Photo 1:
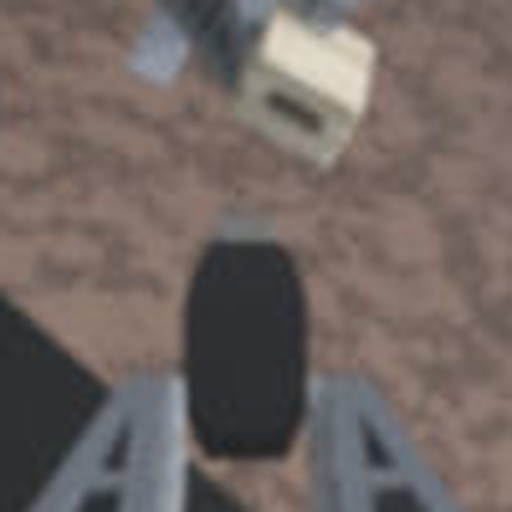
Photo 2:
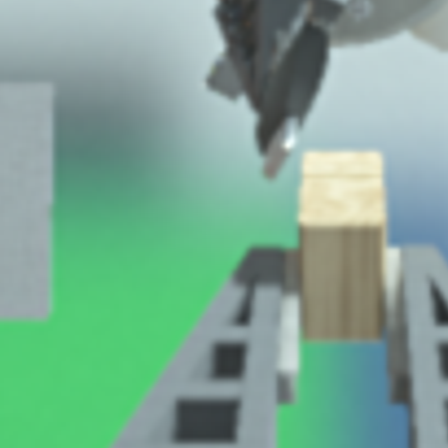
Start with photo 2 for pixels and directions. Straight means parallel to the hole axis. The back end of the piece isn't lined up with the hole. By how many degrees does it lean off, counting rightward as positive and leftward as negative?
+2°
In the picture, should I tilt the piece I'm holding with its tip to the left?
No
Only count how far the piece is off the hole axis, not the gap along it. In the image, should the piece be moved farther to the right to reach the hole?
Yes
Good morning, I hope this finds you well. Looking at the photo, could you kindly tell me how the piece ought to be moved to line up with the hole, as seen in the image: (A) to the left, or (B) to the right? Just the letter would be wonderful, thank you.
B
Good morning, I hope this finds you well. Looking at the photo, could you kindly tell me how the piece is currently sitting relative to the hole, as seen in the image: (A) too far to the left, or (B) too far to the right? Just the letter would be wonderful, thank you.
A
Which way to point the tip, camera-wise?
Toward the camera.
